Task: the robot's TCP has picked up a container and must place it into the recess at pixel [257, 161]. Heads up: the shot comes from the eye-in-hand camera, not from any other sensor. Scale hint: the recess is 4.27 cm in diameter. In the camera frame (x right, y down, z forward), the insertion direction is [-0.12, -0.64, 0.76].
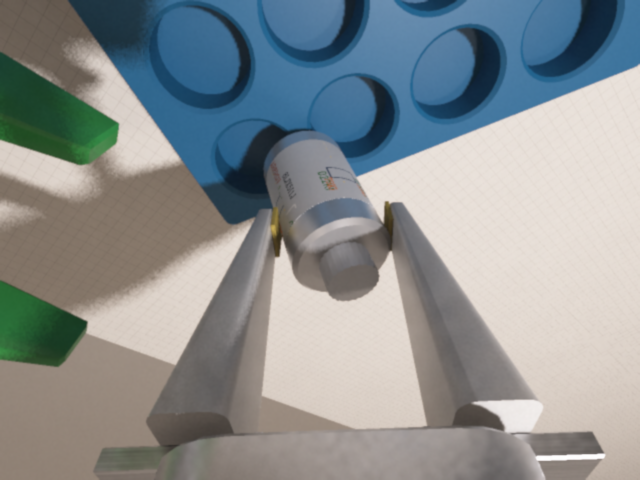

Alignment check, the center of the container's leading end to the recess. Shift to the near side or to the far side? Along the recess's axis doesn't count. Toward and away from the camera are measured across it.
near side
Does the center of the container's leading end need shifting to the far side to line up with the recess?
no
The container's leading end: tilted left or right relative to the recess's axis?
left
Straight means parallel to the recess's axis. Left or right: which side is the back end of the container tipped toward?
Right
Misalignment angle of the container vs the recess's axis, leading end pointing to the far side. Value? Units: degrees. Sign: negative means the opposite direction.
-4
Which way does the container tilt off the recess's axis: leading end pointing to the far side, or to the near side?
near side
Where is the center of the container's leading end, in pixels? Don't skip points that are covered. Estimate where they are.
x=302, y=165
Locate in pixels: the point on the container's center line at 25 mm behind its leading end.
x=315, y=194
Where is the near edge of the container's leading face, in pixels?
x=301, y=132
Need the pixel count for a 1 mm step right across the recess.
2.0
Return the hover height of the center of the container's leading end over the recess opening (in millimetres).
3.1
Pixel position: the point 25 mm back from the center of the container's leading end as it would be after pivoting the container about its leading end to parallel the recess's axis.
x=307, y=192
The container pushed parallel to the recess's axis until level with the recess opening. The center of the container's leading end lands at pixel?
x=302, y=162
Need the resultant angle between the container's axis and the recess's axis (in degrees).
9
